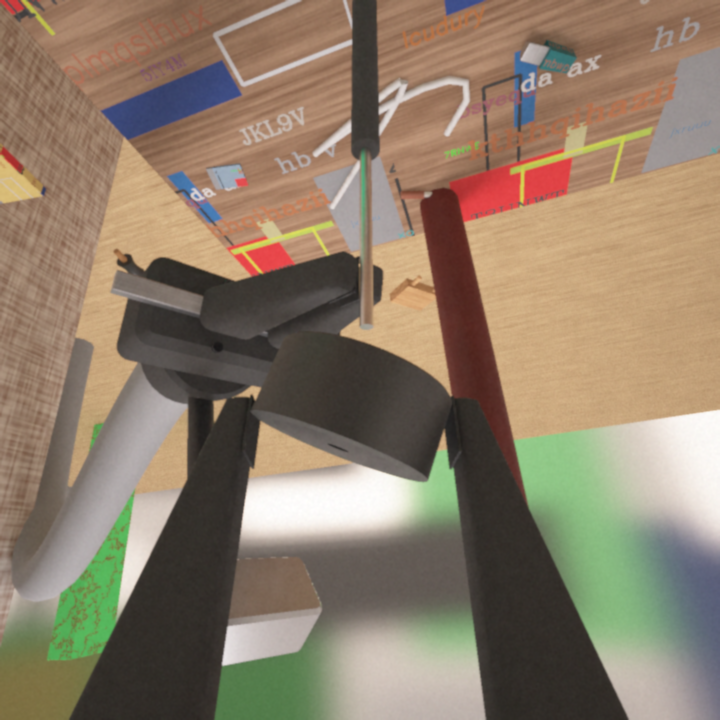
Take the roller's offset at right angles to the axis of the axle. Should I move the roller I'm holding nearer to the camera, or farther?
I should move it farther.
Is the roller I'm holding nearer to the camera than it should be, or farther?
It's nearer than it should be.
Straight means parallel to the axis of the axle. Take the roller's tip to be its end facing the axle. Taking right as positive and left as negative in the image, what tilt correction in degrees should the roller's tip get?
-20°
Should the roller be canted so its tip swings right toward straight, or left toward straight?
Left
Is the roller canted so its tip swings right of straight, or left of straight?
Right
